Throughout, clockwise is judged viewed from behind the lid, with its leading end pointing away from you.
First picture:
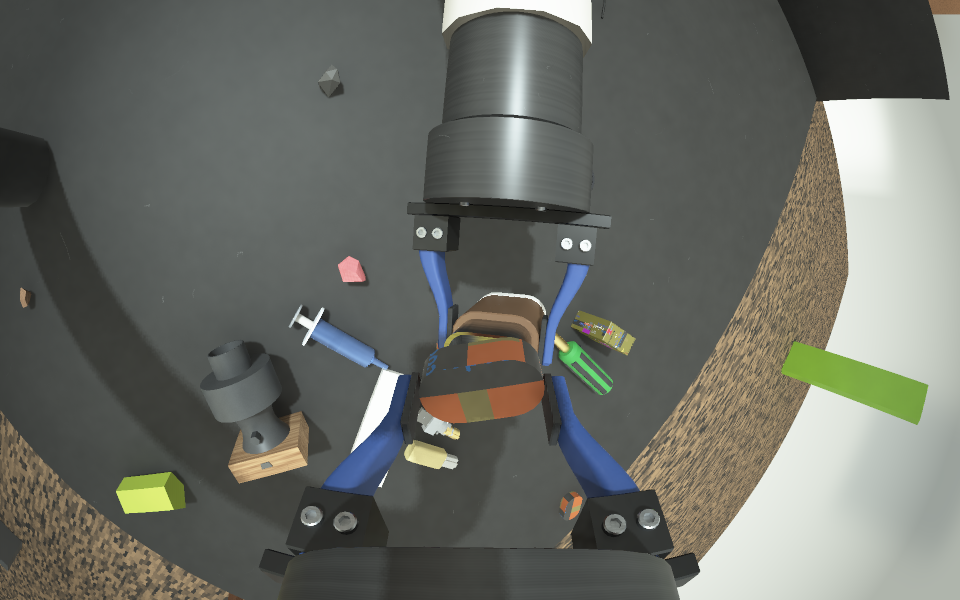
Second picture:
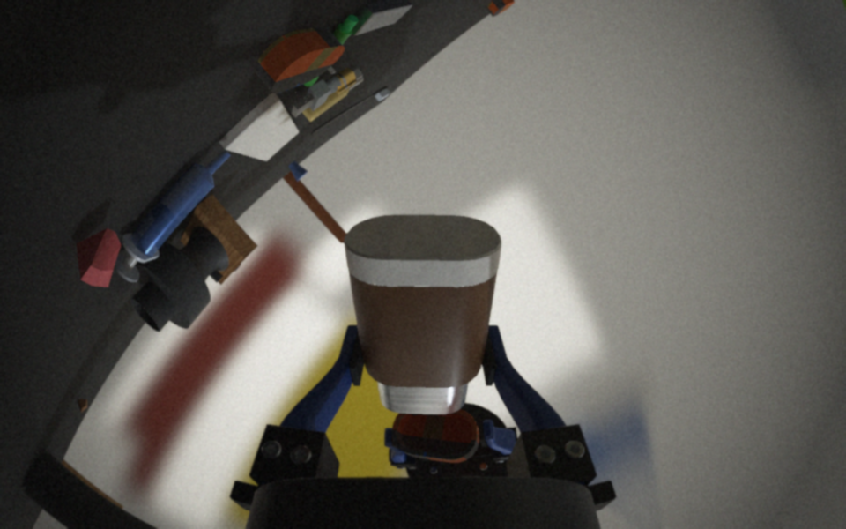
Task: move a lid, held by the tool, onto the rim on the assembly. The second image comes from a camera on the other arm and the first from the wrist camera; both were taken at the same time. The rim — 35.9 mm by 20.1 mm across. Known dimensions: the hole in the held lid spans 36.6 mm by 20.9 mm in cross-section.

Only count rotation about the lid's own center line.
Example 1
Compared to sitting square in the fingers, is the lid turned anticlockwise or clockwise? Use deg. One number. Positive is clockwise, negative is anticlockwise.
-12
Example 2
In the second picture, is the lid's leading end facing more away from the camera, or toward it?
toward
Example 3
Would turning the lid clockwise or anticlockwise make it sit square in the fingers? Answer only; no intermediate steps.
clockwise
